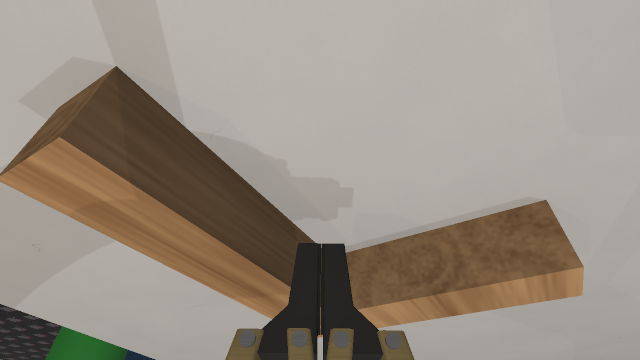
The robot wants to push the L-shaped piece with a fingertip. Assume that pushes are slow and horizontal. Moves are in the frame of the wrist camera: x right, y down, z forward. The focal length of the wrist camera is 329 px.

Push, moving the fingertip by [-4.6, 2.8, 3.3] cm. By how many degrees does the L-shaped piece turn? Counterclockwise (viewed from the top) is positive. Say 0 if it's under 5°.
19

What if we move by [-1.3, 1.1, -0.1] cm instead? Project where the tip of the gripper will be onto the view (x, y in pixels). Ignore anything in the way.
[286, 286]
